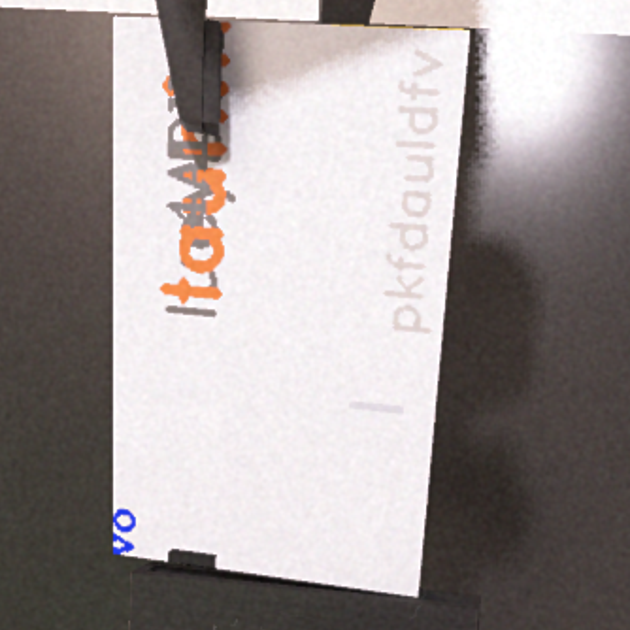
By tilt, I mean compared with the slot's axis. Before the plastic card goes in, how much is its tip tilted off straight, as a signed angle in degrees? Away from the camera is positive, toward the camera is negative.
+5.6°

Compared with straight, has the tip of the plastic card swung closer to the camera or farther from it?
farther

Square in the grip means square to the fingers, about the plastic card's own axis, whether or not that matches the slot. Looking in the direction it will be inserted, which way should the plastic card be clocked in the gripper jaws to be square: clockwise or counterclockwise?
Counterclockwise

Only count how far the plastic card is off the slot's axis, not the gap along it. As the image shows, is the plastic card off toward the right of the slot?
No

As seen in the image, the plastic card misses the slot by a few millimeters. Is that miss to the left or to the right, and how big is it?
To the left, 7.2 mm
